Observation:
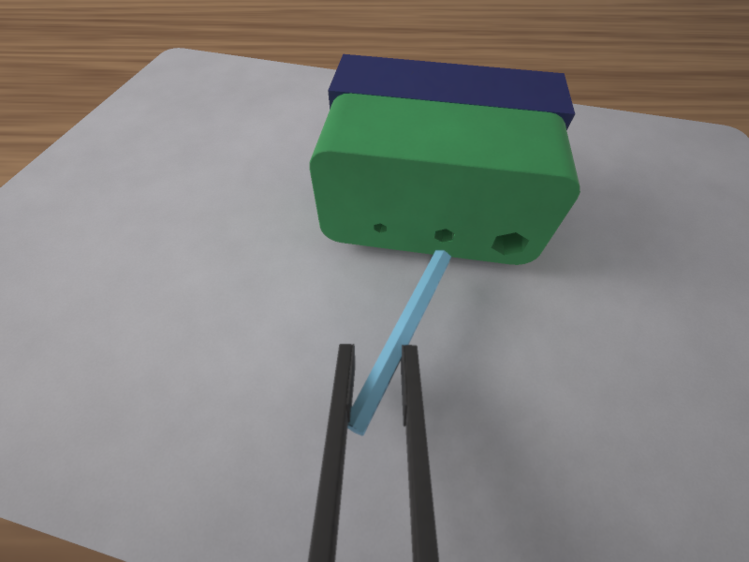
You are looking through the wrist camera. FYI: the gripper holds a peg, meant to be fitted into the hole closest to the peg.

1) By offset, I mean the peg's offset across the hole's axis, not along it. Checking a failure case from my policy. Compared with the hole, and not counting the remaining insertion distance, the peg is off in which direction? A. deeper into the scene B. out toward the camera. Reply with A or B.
A
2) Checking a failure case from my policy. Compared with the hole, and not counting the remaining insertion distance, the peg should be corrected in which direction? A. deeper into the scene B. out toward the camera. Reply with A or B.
B
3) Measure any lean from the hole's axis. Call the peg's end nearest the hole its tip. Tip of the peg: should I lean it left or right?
Left.
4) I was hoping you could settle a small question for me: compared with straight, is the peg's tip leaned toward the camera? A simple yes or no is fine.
No
